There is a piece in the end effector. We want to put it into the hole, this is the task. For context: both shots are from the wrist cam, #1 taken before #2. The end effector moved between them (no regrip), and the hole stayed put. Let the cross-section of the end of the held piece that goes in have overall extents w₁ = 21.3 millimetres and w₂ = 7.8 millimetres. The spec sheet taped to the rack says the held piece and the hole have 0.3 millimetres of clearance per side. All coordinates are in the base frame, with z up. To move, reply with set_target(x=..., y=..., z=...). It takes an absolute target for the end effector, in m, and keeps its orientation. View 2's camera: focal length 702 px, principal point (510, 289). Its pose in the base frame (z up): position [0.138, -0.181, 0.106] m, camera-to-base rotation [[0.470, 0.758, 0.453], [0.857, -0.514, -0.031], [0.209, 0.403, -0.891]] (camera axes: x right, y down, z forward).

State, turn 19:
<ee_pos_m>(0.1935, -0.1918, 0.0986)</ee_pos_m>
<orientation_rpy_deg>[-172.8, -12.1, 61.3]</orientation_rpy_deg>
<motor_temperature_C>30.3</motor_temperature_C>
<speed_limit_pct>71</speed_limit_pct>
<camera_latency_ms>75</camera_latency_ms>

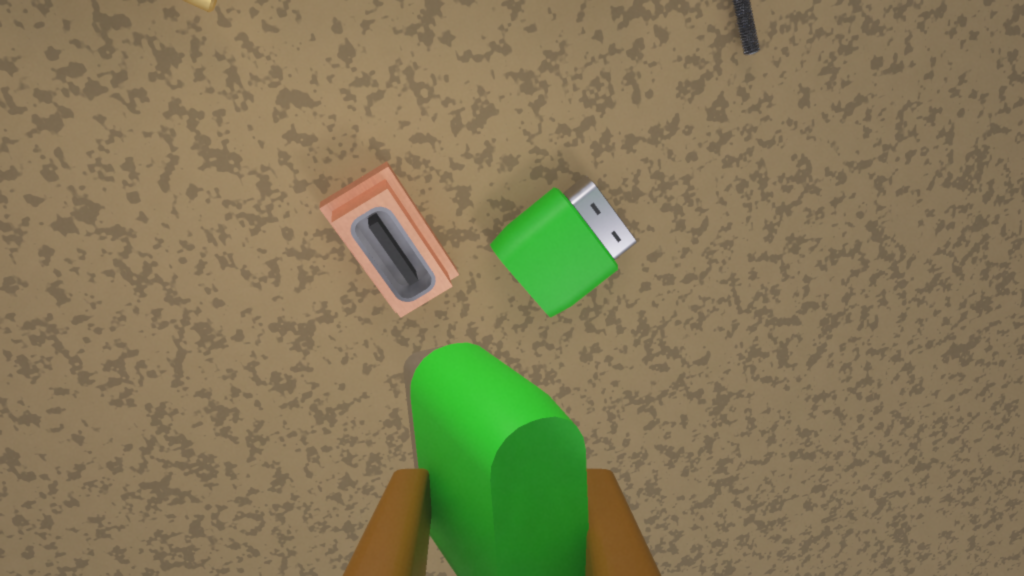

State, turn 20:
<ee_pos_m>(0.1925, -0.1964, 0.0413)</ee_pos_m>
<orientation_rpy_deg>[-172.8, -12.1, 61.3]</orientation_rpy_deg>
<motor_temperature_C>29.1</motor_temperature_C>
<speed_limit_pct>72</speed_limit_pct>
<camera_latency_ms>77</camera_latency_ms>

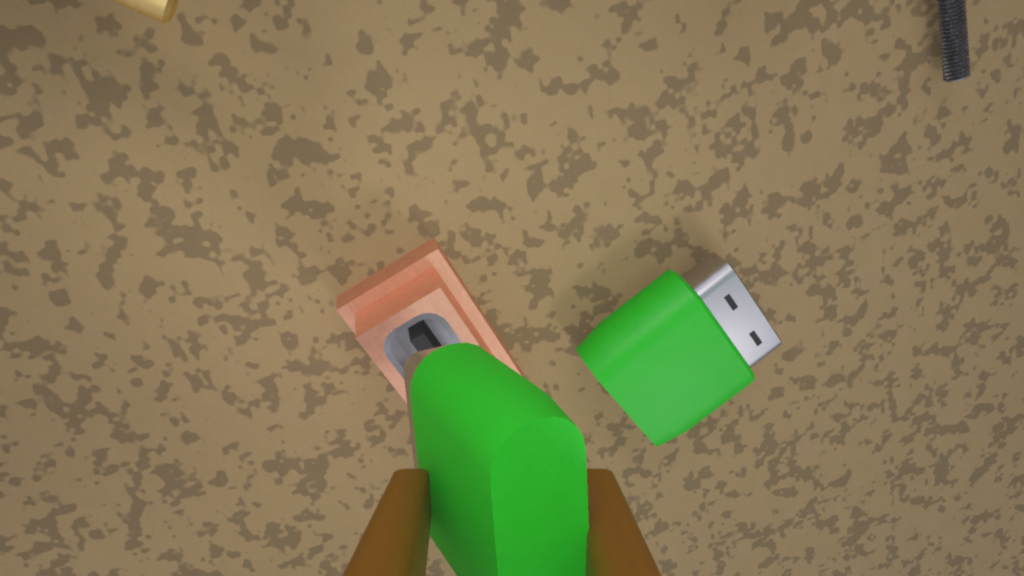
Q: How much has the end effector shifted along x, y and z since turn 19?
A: (-0.0010, -0.0046, -0.0573)
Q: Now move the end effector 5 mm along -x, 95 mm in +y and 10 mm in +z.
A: set_target(x=0.1875, y=-0.1014, z=0.0513)
